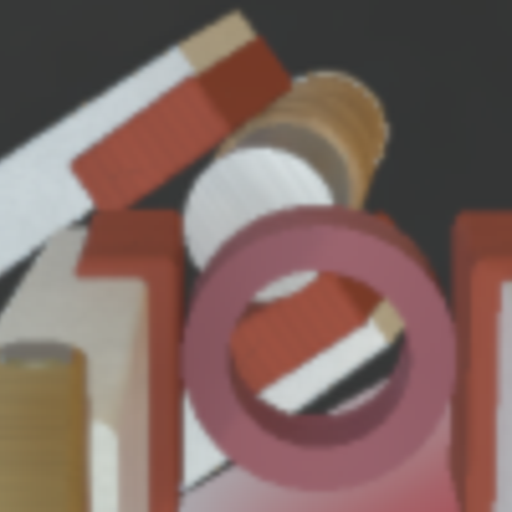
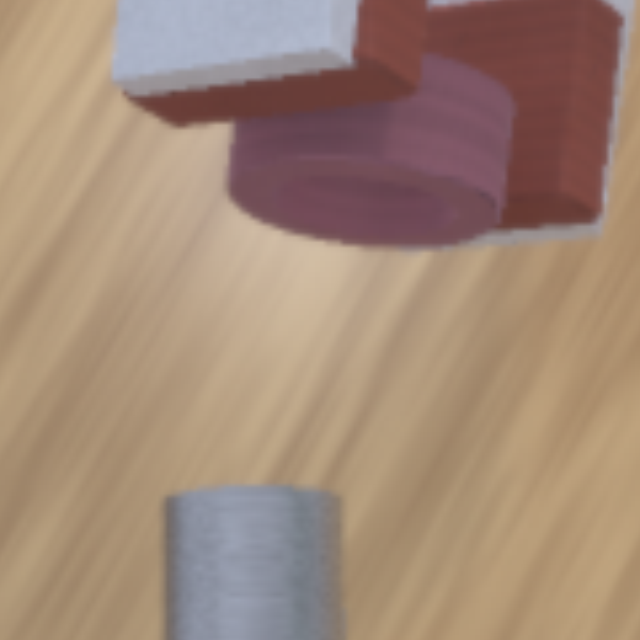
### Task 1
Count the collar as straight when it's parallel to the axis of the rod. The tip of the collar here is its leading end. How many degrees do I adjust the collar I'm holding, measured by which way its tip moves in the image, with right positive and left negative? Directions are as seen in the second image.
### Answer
7.3°
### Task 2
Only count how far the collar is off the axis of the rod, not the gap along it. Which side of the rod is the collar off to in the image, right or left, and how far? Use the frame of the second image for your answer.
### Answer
Right, 9 mm
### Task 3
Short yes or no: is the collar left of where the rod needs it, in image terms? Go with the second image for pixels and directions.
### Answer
No
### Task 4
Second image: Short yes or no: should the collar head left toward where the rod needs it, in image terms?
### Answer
Yes
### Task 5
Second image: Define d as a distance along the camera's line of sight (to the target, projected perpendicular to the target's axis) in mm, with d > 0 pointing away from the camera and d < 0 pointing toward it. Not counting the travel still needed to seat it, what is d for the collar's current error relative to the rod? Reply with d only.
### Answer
2
